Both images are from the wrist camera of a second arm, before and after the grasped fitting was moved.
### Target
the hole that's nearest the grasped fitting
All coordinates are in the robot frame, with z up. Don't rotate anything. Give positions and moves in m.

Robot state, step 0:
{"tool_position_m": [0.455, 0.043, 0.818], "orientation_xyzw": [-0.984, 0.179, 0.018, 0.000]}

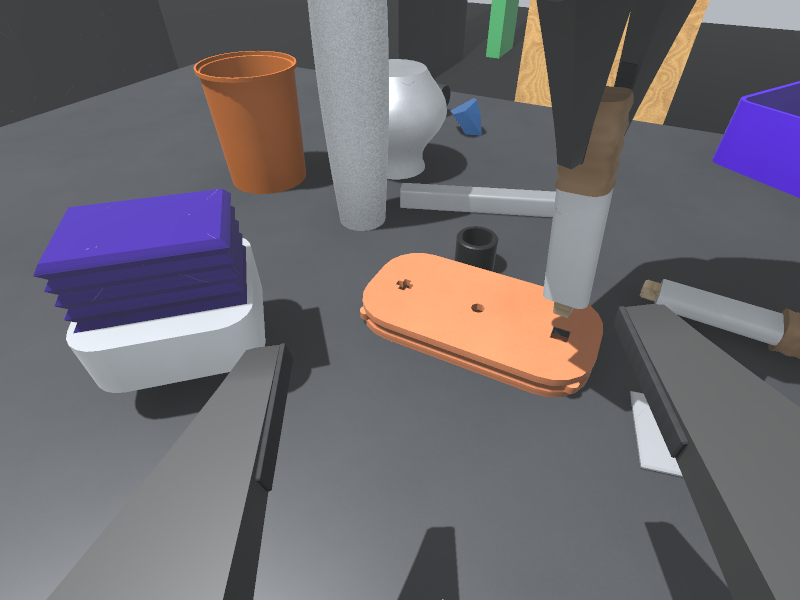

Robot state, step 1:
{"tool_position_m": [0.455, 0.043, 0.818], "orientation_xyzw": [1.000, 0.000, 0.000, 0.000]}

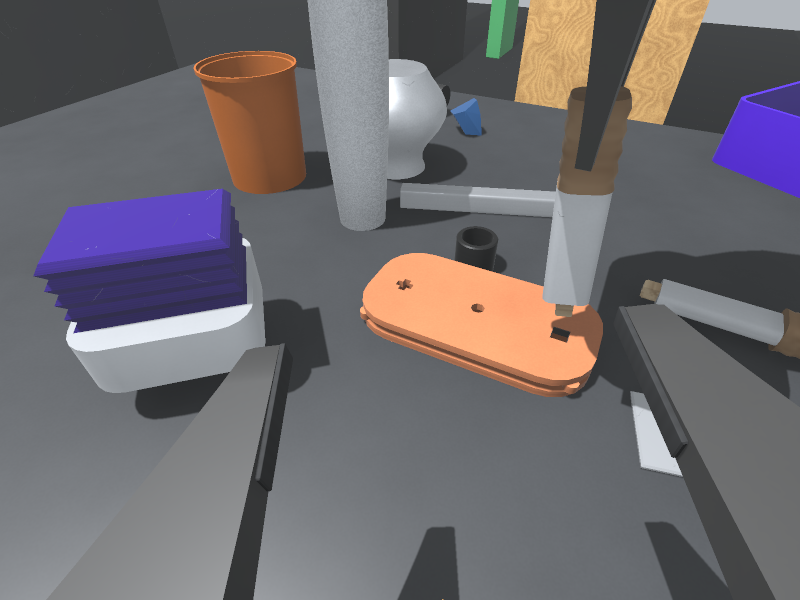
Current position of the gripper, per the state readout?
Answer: [0.455, 0.043, 0.818]
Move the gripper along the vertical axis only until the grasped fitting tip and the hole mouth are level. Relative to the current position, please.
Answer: [0.000, 0.000, -0.010]
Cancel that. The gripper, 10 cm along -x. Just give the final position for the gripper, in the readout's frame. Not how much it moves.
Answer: [0.355, 0.043, 0.818]
